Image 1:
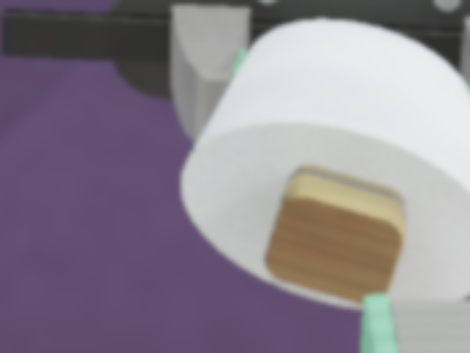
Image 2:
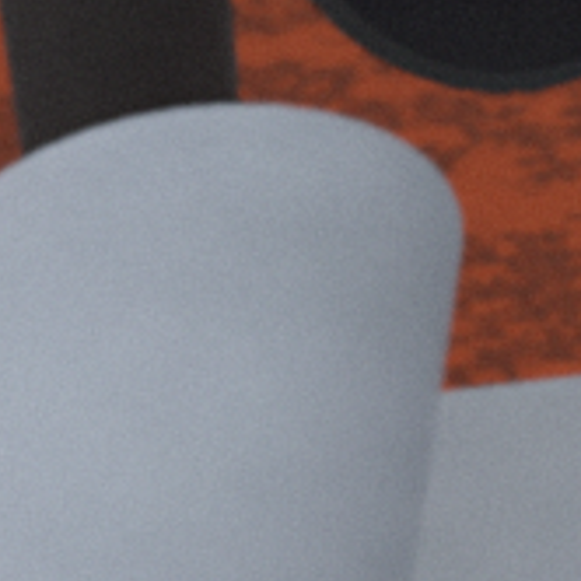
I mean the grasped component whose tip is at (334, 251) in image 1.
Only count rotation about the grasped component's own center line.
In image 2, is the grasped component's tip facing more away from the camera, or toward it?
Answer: Away
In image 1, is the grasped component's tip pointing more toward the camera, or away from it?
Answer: Toward
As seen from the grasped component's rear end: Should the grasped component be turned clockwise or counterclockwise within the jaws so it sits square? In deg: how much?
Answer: Clockwise, 13 degrees
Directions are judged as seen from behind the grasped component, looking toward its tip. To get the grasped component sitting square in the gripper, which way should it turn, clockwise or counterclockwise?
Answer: Clockwise
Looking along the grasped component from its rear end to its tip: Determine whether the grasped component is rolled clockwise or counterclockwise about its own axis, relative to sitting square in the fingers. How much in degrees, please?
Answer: Counterclockwise, 13 degrees
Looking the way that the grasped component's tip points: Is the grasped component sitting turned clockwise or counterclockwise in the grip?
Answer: Counterclockwise
